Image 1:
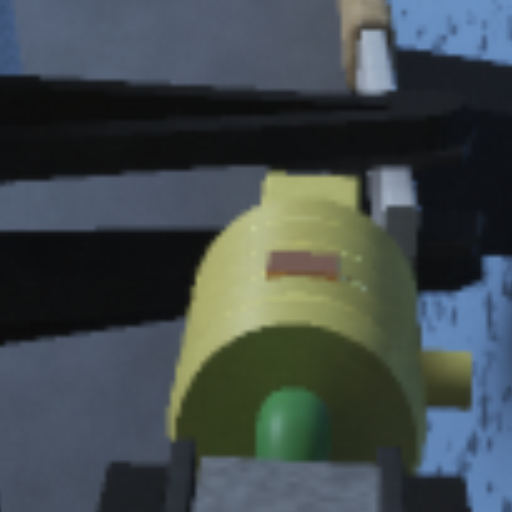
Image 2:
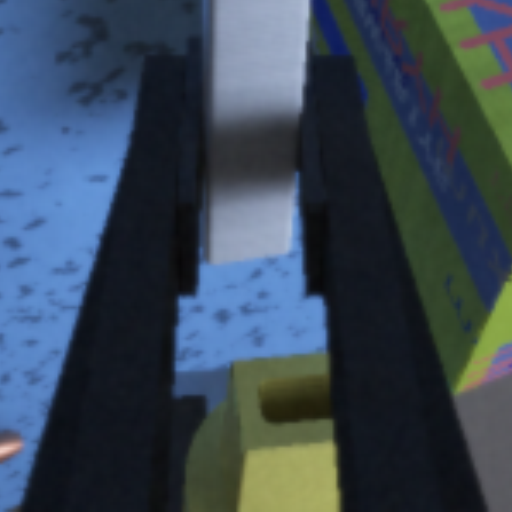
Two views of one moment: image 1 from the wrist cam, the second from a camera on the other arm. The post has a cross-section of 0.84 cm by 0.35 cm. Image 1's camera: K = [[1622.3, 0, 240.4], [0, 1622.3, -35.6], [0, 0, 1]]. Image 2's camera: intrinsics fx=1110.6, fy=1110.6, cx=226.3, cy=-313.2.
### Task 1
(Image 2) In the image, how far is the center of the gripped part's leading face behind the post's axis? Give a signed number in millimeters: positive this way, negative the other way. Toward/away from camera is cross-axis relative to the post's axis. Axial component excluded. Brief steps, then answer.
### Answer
Image 2: leading end at (306, 397), post at (245, 242)
Image 1: leading end at (310, 242), post at (398, 245)
Let g be the gap along the axis, d the offset away from image 2's camera, and s the offset to the right in image 2
s ≈ 6.8 mm
In image 2 it looks 12.7 mm out along the axis: 0.55 g - 0.83 d + 0.04 s = 12.7
In image 1 it looks -8.0 mm across the axis (right is positive): 1.0 d - 0.07 s = -8.0
Solving: g = 11.2 mm, d = -7.5 mm
Answer: -7.5
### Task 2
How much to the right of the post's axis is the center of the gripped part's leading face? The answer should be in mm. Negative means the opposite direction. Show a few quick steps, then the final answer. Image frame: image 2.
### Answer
Leading end at (306, 397), post at (245, 242)
Gap along the axis ≈ 11.1 mm
Pushed straight on, it lands at (313, 329)
Its miss has a component of 74.4 px to the right
Scale that way ≈ 10.92 px/mm
Offset = 74.4 / 10.92 = 6.8 mm
Answer: 6.8
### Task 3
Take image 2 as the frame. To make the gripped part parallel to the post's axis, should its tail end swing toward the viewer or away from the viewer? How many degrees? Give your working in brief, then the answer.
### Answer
Leading end at (306, 397)
10 mm back along its center line: (296, 458)
If it were straight, that would be at (301, 453)
The difference has a component of 5.7 px toward the viewer
At about 11.14 px/mm, that's 5.7 / 11.14 = 0.5 mm
Its tail end leans asin(0.5 / 10) = 3° that way, so its leading end points away from the viewer
Answer: away, 3°
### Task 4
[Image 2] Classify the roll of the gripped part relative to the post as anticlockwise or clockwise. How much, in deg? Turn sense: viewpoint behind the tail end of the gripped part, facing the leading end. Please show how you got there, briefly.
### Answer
Across its leading end, its midline runs from (235, 404) to (376, 390)
Matched to the post, that would run from (235, 408) to (375, 387)
So it's rolled about 2° anticlockwise
Answer: anticlockwise, 2°
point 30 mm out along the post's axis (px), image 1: (420, 392)
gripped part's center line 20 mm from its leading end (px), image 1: (302, 353)
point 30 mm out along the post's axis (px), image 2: (237, 412)
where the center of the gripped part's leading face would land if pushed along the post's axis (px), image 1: (310, 197)
